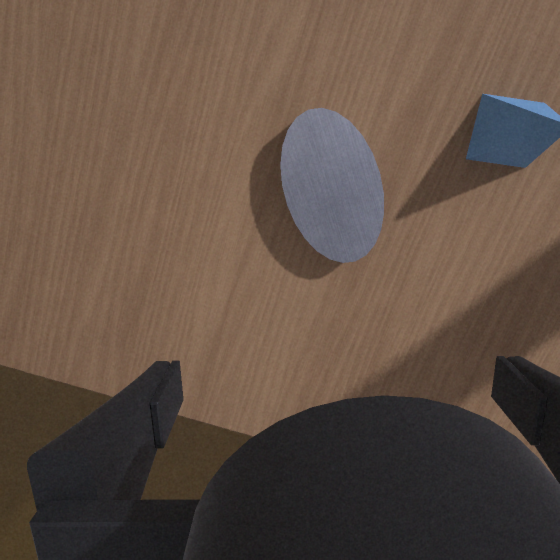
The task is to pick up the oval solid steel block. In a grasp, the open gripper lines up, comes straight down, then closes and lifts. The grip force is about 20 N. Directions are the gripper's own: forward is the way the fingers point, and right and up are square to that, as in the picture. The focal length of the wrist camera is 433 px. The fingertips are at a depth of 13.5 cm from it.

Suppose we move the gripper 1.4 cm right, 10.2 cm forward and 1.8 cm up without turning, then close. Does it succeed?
No
